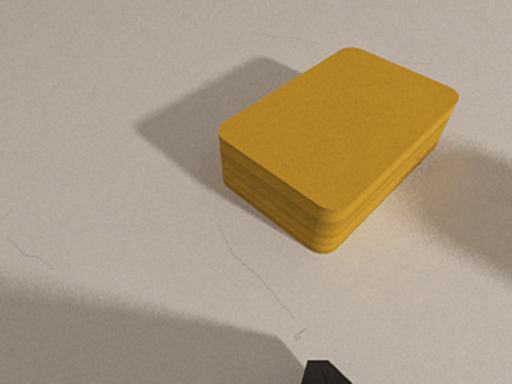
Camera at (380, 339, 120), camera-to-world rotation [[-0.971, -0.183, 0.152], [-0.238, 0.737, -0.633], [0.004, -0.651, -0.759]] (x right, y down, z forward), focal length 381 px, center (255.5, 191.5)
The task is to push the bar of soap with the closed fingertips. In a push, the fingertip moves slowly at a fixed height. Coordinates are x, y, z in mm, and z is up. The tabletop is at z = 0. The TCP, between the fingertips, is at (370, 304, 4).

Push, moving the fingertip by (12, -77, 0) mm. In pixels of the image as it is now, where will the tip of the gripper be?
(312, 174)

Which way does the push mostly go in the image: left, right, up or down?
up

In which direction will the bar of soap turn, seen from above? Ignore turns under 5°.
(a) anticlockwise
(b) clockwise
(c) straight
b
